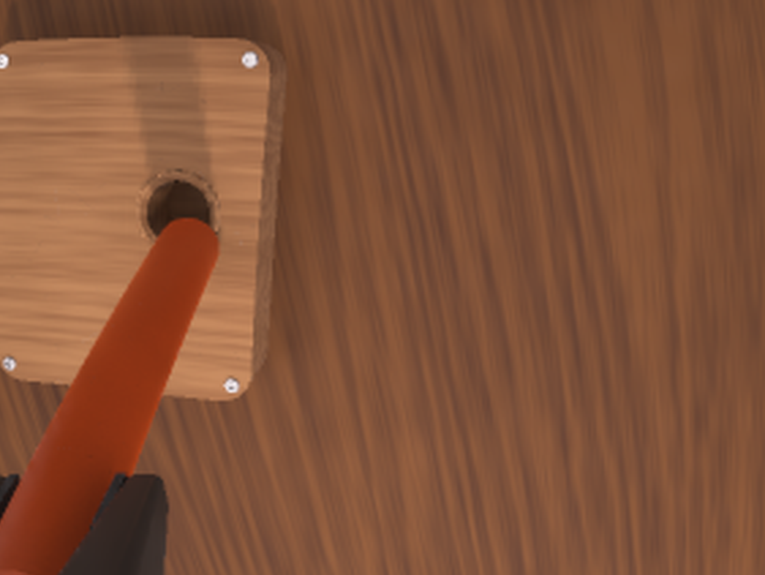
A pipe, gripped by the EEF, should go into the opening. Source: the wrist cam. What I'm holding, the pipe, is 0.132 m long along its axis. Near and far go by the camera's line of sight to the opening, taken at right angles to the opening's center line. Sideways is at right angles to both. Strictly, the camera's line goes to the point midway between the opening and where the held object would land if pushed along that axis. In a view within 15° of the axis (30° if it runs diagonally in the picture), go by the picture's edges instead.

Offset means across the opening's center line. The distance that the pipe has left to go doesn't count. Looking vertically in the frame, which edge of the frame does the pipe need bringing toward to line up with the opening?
The top edge
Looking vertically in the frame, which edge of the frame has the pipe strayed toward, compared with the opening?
The bottom edge
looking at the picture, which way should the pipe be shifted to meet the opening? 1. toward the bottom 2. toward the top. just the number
2
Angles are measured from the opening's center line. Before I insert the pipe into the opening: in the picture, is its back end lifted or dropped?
Dropped
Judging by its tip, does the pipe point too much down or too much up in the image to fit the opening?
up
